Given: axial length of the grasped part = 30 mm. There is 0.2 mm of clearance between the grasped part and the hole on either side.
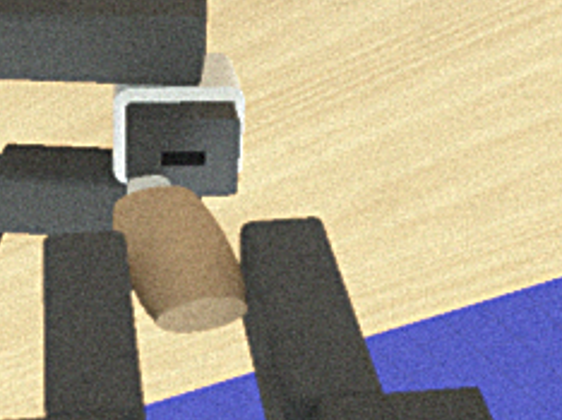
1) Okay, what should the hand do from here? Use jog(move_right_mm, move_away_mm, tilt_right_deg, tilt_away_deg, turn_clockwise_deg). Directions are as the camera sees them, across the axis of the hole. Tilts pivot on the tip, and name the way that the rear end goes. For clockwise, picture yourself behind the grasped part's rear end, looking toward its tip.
jog(5.7, -2.0, -9, -9, 3)

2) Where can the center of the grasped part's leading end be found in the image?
[144, 180]

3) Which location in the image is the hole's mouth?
[183, 159]

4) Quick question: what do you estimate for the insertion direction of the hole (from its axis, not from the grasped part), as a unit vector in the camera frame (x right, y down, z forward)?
[-0.02, -0.51, 0.86]

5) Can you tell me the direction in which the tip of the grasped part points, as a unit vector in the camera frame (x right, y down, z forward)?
[-0.20, -0.60, 0.77]

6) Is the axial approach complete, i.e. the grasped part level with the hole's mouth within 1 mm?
yes

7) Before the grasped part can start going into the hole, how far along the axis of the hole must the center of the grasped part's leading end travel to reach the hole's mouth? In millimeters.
0.5 mm

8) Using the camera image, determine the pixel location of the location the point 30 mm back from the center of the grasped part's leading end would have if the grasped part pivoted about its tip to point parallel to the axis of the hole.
[158, 291]

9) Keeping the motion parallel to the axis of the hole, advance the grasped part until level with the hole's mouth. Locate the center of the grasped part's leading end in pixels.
[144, 178]
